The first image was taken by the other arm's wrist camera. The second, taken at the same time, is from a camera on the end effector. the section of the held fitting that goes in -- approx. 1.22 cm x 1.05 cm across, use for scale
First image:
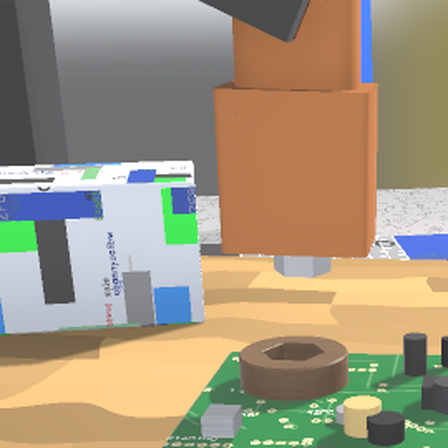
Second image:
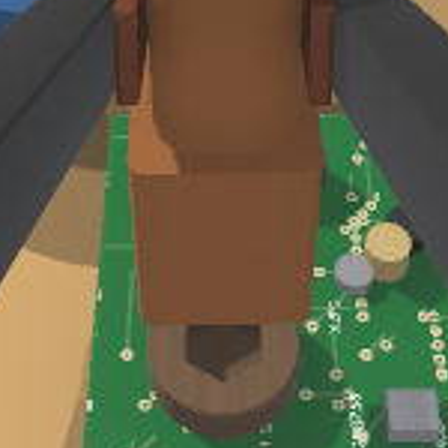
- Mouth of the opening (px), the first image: (293, 351)
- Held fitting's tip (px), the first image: (302, 271)
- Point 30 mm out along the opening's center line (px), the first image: (286, 215)
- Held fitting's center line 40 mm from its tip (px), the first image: (298, 76)
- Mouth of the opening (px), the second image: (223, 340)
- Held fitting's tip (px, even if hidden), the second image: (223, 256)
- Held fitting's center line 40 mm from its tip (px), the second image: (223, 68)
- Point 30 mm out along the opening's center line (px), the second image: (223, 224)
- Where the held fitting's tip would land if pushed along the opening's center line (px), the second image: (223, 323)
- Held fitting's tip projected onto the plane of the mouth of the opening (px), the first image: (306, 351)
